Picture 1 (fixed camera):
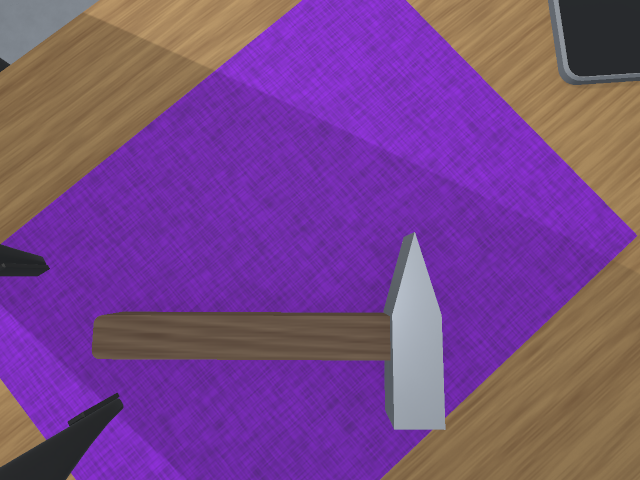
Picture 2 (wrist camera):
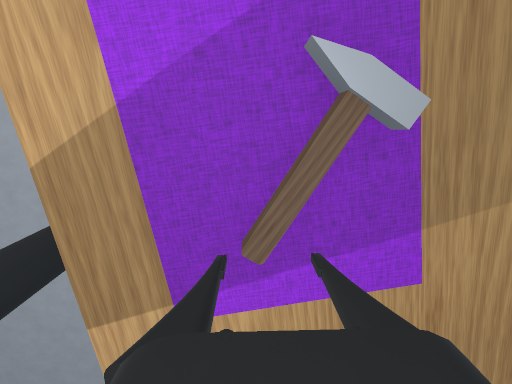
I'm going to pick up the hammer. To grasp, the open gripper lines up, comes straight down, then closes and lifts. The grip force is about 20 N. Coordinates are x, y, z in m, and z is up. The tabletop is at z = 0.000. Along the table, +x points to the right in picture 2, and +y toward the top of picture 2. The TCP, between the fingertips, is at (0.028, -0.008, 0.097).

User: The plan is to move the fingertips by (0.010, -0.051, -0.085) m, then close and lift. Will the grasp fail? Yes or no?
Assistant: Yes
